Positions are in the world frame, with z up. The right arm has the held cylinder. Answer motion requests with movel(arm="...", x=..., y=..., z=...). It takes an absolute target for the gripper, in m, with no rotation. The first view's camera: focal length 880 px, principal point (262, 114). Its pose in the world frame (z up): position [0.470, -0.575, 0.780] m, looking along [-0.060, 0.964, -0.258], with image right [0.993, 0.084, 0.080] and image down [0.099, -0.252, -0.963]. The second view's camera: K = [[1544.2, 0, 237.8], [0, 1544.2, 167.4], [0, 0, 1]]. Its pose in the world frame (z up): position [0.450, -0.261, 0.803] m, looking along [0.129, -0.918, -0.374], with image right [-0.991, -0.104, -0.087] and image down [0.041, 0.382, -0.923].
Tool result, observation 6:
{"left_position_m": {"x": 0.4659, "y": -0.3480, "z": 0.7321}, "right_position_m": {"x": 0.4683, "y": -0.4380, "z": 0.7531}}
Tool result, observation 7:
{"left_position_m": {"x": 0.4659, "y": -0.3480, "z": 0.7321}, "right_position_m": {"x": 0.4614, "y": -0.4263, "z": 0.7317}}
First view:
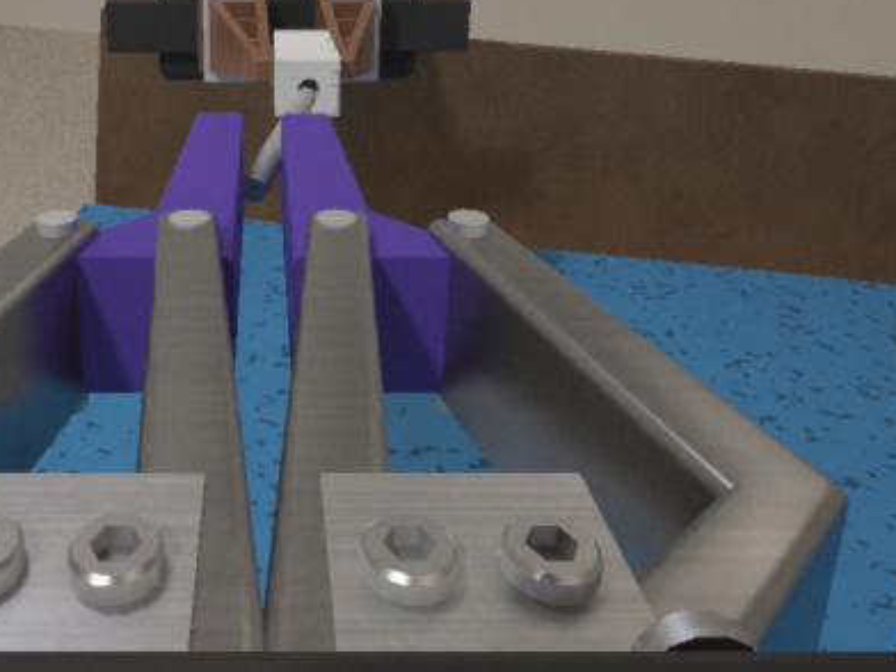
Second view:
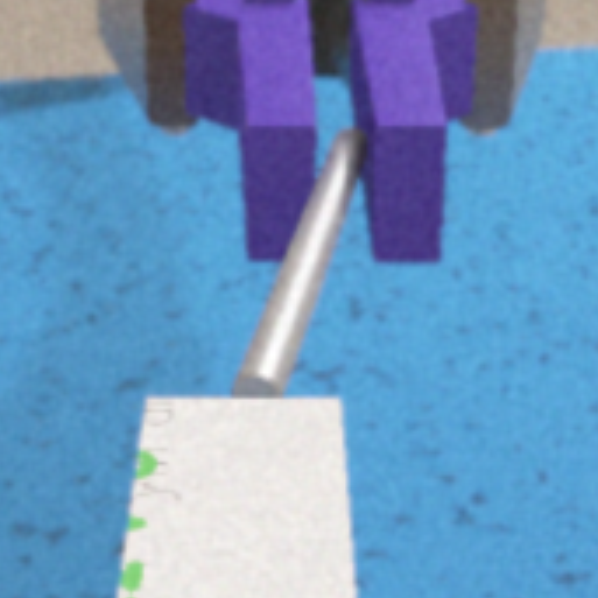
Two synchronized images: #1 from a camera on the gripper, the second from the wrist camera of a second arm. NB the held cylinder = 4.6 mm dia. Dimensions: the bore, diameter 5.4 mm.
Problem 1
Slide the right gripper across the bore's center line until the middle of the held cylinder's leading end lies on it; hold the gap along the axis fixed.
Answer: movel(arm="right", x=0.4626, y=-0.4262, z=0.7310)
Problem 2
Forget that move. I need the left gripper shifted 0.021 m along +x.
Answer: movel(arm="left", x=0.4869, y=-0.3480, z=0.7321)
